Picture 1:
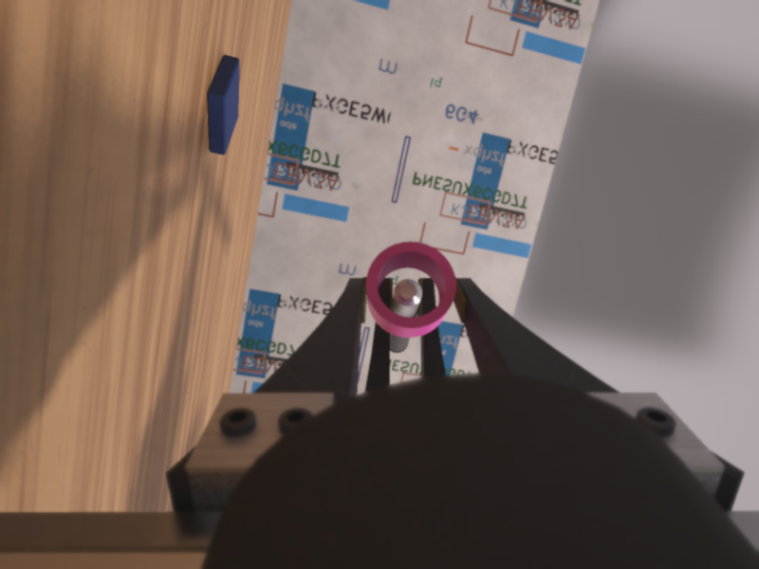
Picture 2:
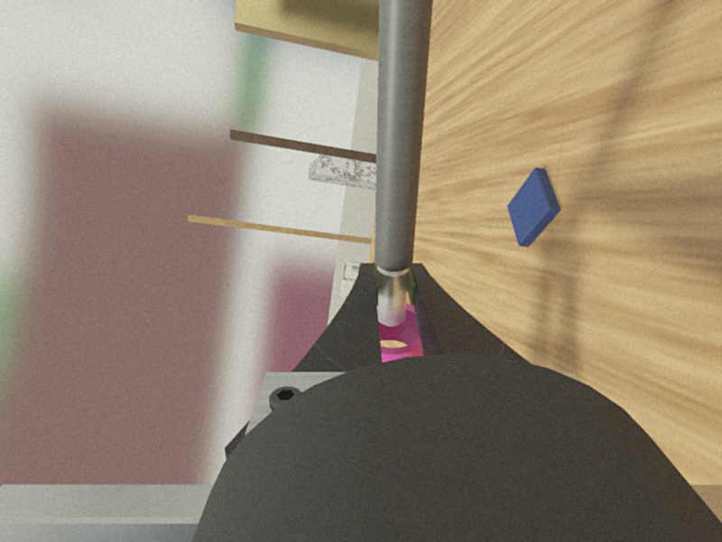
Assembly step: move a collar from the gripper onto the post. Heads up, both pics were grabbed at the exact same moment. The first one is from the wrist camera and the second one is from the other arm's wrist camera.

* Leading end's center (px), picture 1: (408, 297)
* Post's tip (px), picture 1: (408, 291)
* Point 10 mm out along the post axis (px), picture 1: (410, 282)
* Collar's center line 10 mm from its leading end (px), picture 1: (409, 289)
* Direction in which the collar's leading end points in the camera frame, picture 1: [0.00, 0.28, 0.96]
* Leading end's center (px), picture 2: (391, 325)
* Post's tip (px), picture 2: (390, 320)
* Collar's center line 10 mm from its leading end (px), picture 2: (390, 348)
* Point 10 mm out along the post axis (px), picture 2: (389, 343)
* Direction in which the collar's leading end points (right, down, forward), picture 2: [0.00, -0.82, -0.57]
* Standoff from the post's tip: 0 mm
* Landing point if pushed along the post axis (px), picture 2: (391, 325)
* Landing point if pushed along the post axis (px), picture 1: (407, 297)

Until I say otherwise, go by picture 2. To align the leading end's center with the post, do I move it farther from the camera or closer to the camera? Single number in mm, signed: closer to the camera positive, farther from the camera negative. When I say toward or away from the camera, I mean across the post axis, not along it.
-2
